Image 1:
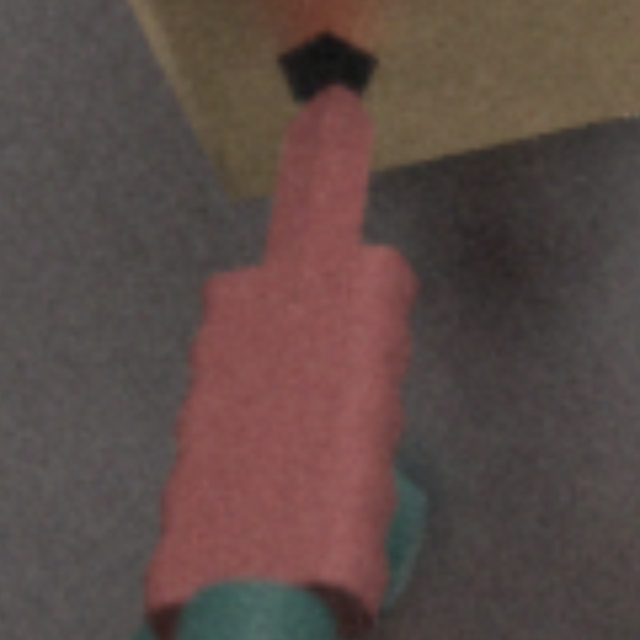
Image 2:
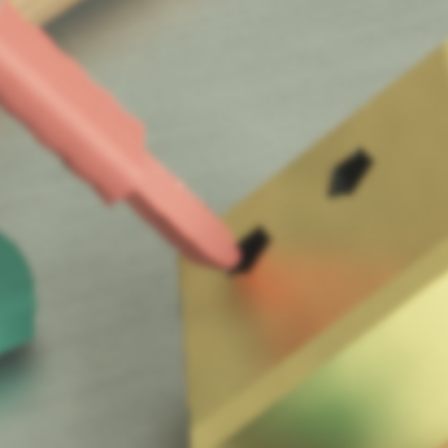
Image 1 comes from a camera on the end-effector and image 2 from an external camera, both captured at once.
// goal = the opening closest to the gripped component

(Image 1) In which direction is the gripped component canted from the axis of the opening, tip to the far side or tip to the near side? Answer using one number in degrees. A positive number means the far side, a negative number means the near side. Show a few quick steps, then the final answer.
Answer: Tip at (337, 98)
30 mm back along its center line: (268, 555)
If it were straight, that would be at (327, 545)
The difference has a component of 14.1 px to the far side
At about 13.13 px/mm, that's 14.1 / 13.13 = 1.1 mm
Its rear end leans asin(1.1 / 30) = 2° that way, so its tip points to the near side
Answer: -2
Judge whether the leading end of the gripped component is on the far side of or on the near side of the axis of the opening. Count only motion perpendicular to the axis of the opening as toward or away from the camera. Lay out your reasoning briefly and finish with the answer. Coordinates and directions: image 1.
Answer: Image 1: tip at (337, 98), opening at (327, 70)
Image 2: tip at (230, 261), opening at (248, 251)
Let g be the gap along the axis, d the offset away from image 1's camera, and s the offset to the right in image 1
s ≈ 0.6 mm
In image 1 it looks 1.5 mm out along the axis: 0.67 g + 0.74 d = 1.5
In image 2 it looks 1.7 mm across the axis (down is positive): 0.71 d + 0.71 s = 1.7
Solving: g = 0.3 mm, d = 1.8 mm
Answer: far side
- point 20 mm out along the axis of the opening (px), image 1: (319, 346)
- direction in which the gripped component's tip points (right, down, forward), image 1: [0.11, -0.65, 0.76]
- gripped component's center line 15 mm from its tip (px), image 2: (117, 157)
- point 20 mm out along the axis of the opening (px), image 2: (96, 122)
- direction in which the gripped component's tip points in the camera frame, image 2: [0.71, 0.68, 0.20]
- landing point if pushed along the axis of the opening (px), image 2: (232, 263)
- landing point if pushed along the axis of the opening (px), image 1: (337, 95)
